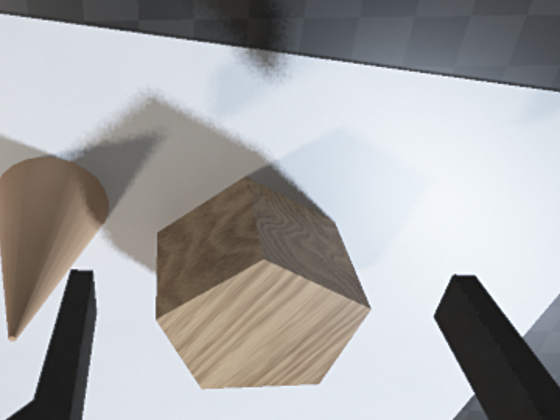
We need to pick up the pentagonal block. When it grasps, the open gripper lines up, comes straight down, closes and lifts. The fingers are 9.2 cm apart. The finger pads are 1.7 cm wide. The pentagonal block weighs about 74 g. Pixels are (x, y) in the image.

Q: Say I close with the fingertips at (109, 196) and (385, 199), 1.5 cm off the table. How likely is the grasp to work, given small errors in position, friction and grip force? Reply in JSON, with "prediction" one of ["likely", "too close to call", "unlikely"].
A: {"prediction": "unlikely"}
